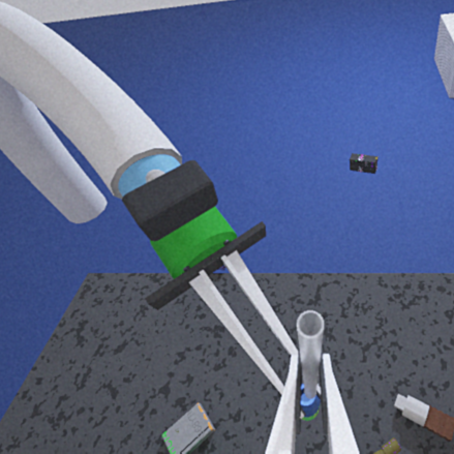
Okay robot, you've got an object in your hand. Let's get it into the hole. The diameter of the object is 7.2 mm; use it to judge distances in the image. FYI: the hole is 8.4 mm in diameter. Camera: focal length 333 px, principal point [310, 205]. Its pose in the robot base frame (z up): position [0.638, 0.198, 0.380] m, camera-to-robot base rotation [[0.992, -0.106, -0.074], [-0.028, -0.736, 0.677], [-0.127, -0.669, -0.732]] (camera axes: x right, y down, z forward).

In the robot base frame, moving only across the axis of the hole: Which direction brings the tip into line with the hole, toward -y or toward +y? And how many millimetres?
0.0 mm
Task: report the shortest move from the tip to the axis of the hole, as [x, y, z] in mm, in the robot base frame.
[-3.0, 0.0, 0.4]
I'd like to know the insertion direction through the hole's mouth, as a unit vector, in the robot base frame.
[-0.12, 0.12, -0.99]
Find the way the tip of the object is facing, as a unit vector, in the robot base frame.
[-0.12, 0.12, -0.98]
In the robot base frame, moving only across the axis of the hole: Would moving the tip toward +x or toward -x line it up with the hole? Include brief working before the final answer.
Move to the right ≈ -3.0 mm, along [0.99, -0.03, -0.12]
Move toward the bottom of the picture ≈ 0.1 mm, along [-0.04, -0.99, -0.12]
x: -3.0 × 0.99 + 0.1 × -0.04 = -3.0 mm
Answer: -x
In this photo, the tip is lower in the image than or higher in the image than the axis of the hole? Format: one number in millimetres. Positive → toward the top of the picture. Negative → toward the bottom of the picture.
0.1
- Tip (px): [310, 392]
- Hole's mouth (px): [305, 394]
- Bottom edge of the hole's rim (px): [305, 401]
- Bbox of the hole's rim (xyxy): [299, 387, 312, 401]
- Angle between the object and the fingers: 36°
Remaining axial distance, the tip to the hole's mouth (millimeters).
Unclear from nearly end-on: roughly 7 to 33 mm. A look from the side would settle it.
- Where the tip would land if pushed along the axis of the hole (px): [310, 394]
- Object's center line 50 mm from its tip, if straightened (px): [310, 380]
